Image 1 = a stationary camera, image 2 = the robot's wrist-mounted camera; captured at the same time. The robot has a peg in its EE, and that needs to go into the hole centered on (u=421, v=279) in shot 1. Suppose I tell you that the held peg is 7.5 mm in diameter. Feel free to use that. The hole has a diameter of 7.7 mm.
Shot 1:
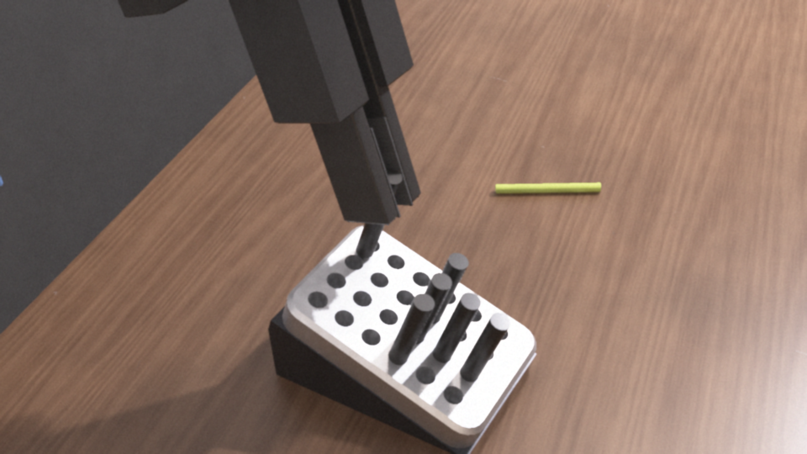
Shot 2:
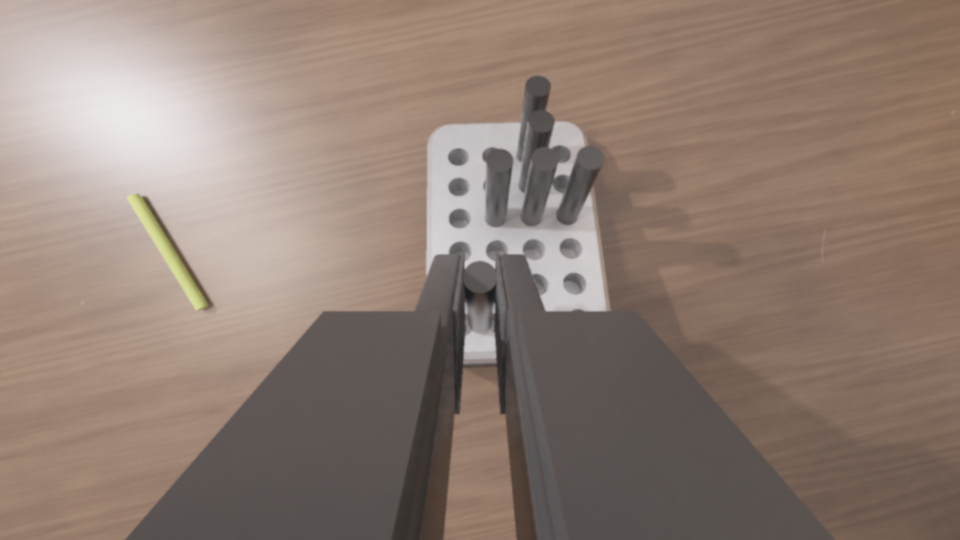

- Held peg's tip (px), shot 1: [364, 250]
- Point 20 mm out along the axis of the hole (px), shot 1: [435, 247]
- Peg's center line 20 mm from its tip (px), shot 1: [376, 218]
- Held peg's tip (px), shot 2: [480, 321]
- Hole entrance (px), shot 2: [460, 251]
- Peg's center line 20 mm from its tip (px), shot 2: [480, 304]
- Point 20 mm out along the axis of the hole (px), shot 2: [457, 225]
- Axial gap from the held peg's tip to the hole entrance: 1.7 mm
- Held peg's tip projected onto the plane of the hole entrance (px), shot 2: [480, 323]
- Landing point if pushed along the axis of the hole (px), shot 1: [363, 253]
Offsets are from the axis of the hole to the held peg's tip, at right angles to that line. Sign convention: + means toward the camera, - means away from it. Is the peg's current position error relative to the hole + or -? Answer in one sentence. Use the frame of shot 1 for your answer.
The error is -.
